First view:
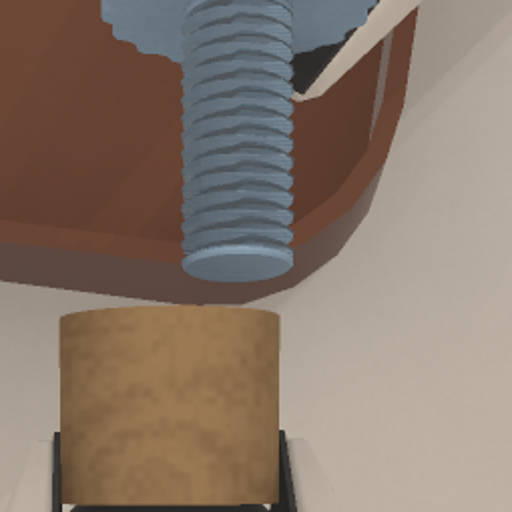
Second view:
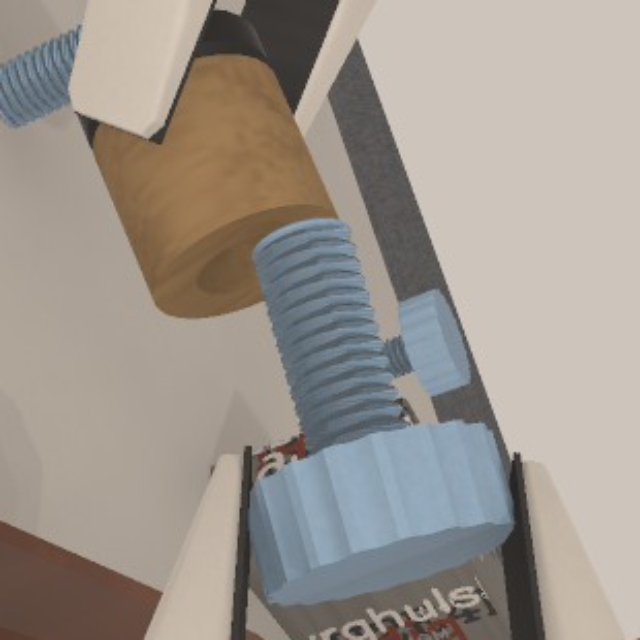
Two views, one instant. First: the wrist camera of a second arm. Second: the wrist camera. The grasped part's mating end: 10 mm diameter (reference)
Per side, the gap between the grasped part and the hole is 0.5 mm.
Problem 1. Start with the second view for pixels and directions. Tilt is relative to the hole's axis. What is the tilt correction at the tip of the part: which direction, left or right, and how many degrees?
Left, 7°

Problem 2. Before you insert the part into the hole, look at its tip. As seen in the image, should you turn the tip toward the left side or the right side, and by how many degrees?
The left side, 7 degrees

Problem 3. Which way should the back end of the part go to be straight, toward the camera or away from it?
Toward the camera, by 2°.

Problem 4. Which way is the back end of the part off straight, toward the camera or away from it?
Away from the camera, by 2°.

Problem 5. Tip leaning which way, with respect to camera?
Toward the camera.

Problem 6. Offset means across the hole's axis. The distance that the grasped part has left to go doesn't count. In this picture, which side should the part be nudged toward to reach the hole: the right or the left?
It should be nudged toward the left.

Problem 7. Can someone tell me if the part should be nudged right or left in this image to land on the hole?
It should be nudged left.

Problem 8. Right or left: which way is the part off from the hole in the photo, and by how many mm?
Right, 5.6 mm

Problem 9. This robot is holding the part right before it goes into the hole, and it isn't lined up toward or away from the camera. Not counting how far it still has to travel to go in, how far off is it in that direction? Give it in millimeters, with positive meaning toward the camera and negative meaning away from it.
+7.6 mm
